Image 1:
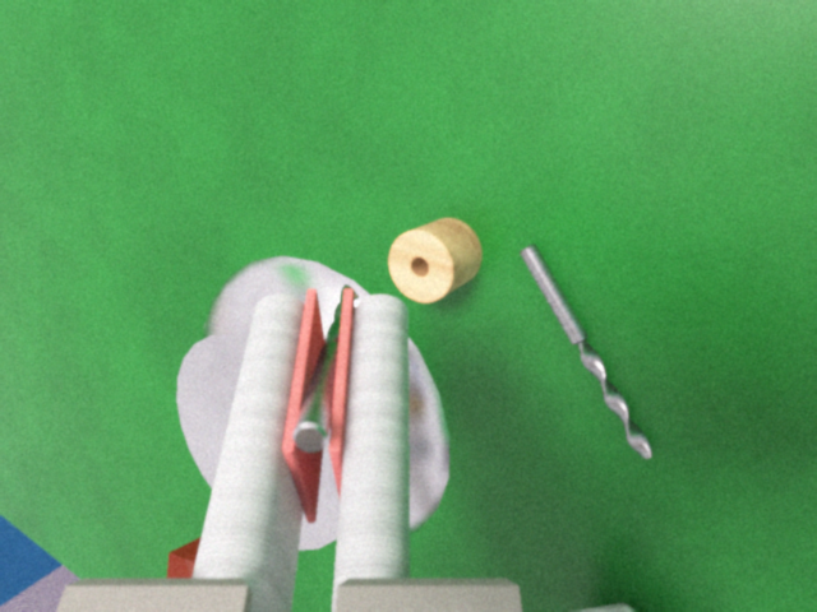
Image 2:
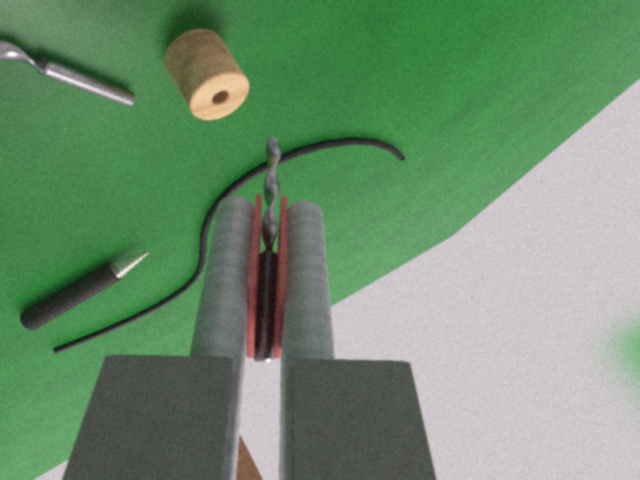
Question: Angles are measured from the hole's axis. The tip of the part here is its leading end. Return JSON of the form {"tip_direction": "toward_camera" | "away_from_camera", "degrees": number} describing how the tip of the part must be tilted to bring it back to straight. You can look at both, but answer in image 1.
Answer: {"tip_direction": "toward_camera", "degrees": 28.6}

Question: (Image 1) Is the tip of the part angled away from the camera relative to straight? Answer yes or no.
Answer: yes

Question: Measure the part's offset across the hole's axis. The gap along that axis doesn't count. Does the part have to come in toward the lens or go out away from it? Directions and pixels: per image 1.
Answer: in

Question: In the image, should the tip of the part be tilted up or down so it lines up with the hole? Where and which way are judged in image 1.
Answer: down
